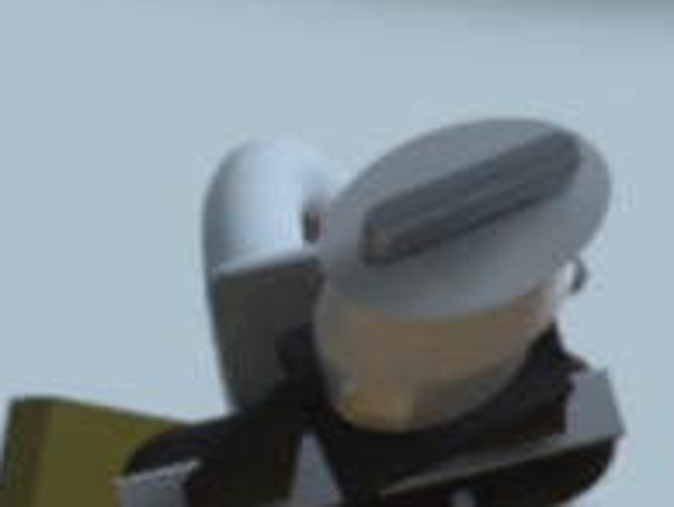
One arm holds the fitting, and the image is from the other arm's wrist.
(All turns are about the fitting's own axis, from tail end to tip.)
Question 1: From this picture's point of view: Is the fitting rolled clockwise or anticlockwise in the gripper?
Anticlockwise
